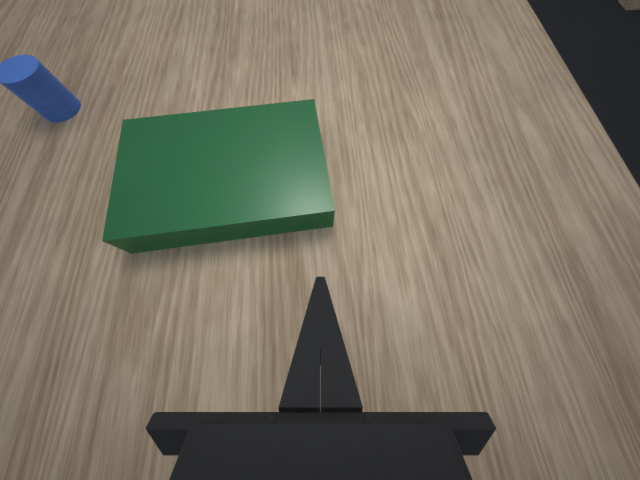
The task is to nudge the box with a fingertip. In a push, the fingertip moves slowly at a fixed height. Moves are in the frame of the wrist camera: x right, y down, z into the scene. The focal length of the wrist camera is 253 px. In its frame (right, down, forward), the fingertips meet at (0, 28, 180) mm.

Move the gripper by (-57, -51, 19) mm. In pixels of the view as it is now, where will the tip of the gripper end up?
(247, 211)

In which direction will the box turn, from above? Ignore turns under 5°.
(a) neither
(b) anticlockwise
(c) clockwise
a

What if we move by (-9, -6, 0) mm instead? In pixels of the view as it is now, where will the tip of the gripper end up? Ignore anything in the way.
(308, 271)
